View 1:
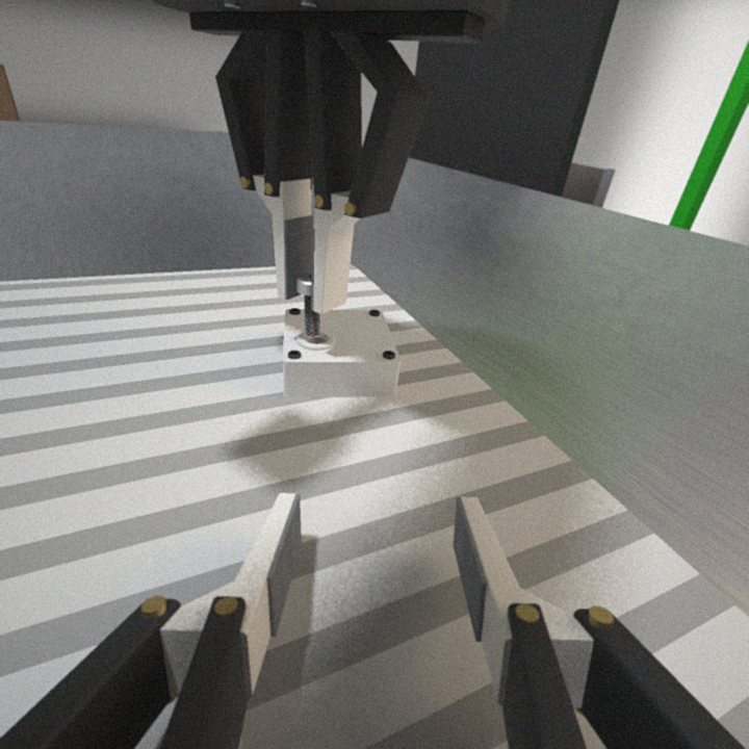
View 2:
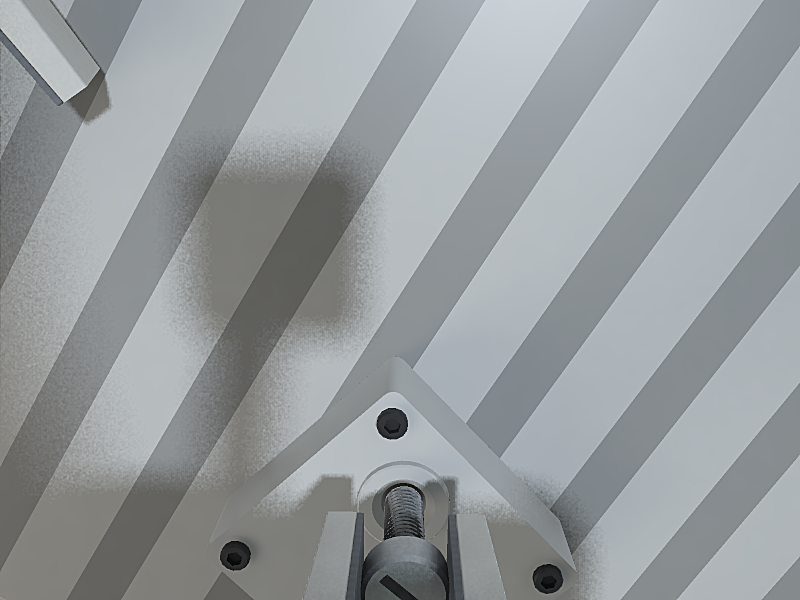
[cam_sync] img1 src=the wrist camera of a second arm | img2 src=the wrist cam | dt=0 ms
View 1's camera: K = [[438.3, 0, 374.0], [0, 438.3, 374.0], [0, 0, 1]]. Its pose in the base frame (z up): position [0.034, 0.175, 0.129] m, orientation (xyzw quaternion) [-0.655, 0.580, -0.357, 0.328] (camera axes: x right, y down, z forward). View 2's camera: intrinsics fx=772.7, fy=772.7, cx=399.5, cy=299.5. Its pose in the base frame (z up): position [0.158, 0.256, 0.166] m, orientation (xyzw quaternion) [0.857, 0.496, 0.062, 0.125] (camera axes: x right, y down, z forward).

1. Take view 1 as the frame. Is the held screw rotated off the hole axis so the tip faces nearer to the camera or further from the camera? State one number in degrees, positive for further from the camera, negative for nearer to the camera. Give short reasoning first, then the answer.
Tip at [312, 334]
10 mm back along its center line: [312, 316]
If it were straight, that would be at [312, 316]
The difference has a component of 0.2 px further from the camera
At about 0.87 px/mm, that's 0.2 / 0.87 = 0.2 mm
Its back end leans asin(0.2 / 10) = 1° that way, so its tip points nearer to the camera
Answer: -1
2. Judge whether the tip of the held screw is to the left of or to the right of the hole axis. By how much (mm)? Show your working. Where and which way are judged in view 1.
Tip at [312, 334], hole at [316, 337]
Gap along the axis ≈ 3.1 mm
Pushed straight in, it lands at [312, 339]
Its miss has a component of 4.1 px to the left
Scale that way ≈ 1.98 px/mm
Offset = 4.1 / 1.98 = 2.1 mm
Answer: 2.1 mm left
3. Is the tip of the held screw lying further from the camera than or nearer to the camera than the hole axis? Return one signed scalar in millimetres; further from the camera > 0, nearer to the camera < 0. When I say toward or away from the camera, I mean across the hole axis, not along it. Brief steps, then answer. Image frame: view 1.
View 1: tip at [312, 334], hole at [316, 337]
View 2: tip at [403, 502], hole at [403, 507]
Let g be the gap along the axis, d the offset away from view 1's camera, and s the offset to the right in view 1
s ≈ -2.1 mm
In view 1 it looks 1.7 mm out along the axis: 0.88 g + 0.47 d = 1.7
In view 2 it looks 0.0 mm across the axis (right is positive): 0.66 d - 0.75 s = 0.0
Solving: g = 3.2 mm, d = -2.4 mm
Answer: -2.4
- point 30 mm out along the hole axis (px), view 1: [317, 281]
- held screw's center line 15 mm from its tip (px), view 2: [404, 545]
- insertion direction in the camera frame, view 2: [0.02, -0.28, 0.96]
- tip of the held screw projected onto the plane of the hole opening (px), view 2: [403, 494]
